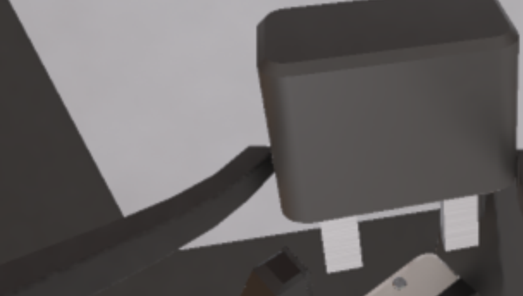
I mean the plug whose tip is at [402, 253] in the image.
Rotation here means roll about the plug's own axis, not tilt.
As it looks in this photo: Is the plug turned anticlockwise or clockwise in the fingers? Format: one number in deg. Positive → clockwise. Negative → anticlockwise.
-16

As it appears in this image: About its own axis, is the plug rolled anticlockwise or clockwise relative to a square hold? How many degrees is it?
anticlockwise, 16°
